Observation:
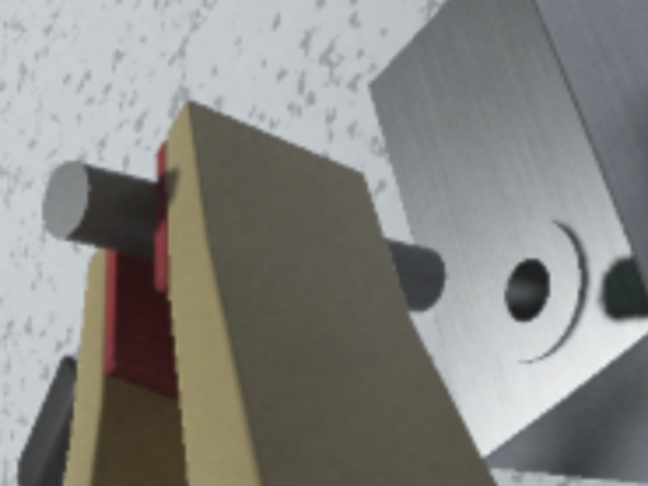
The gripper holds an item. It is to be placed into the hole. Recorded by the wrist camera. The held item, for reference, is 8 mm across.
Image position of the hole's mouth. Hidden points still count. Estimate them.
[527, 290]
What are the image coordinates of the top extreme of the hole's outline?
[534, 258]
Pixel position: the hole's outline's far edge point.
[505, 285]
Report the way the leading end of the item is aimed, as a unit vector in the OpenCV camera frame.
[0.79, 0.30, 0.53]
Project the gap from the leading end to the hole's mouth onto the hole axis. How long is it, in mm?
19.2 mm
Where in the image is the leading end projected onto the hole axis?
[413, 265]
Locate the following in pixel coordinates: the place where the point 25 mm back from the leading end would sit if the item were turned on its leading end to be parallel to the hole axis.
[248, 242]
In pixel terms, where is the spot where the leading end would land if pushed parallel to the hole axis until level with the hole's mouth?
[535, 304]
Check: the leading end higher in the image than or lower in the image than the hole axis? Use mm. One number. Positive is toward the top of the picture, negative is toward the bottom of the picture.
-1.5
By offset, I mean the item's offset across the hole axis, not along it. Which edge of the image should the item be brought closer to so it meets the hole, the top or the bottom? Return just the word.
top
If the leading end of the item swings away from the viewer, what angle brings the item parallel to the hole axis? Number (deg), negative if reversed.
-7
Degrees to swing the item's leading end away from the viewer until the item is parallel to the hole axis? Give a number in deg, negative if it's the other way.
-7
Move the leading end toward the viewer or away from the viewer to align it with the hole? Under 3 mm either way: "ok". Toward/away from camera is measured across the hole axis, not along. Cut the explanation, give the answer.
ok
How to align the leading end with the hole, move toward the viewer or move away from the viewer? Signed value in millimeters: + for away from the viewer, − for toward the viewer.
2.1
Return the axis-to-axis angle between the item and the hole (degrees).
7
